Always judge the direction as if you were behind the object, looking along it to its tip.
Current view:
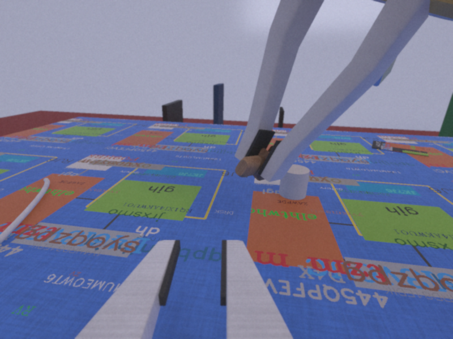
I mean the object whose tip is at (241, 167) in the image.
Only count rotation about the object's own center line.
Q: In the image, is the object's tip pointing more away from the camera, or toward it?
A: Toward
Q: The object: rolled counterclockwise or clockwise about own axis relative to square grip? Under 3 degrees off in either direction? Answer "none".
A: Counterclockwise
